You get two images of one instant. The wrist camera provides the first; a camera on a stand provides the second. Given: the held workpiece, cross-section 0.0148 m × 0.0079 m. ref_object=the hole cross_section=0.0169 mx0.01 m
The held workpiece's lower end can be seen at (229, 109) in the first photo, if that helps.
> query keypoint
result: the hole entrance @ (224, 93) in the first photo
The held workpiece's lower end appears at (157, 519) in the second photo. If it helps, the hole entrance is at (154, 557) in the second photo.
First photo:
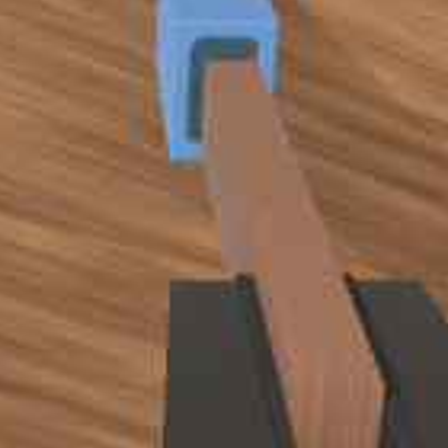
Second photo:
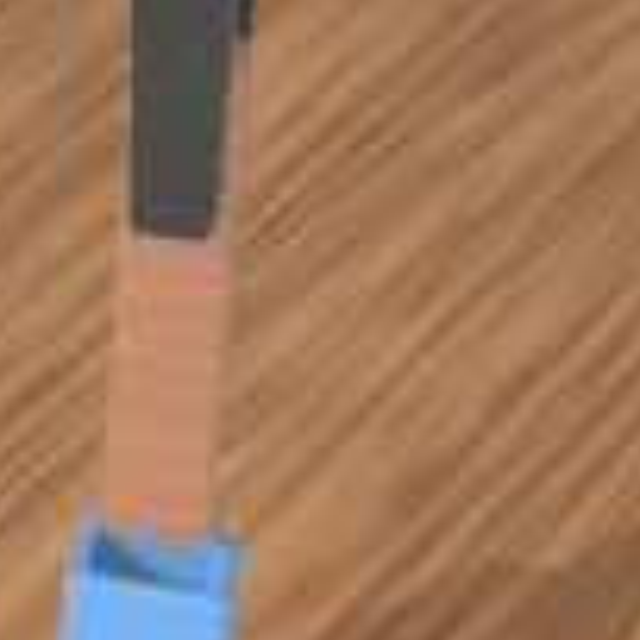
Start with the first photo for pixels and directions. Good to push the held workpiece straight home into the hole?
Yes. It's lined up and straight, so push it straight in.
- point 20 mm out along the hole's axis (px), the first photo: (239, 148)
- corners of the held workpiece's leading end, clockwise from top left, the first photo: (204, 60), (260, 61), (254, 156), (200, 156)
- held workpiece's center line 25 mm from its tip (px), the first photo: (252, 186)
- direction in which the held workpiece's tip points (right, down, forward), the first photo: [-0.05, -0.38, 0.92]
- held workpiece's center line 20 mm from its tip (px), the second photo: (166, 400)
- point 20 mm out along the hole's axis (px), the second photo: (162, 440)
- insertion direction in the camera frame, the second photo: [-0.03, 0.84, 0.55]
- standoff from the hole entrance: 6 mm
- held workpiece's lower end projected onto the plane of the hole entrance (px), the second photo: (154, 556)
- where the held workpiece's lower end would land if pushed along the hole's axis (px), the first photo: (225, 93)

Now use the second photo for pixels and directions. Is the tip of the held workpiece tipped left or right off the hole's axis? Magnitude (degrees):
0 degrees

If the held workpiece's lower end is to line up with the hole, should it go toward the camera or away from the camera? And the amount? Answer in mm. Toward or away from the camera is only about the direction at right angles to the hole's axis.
0 mm
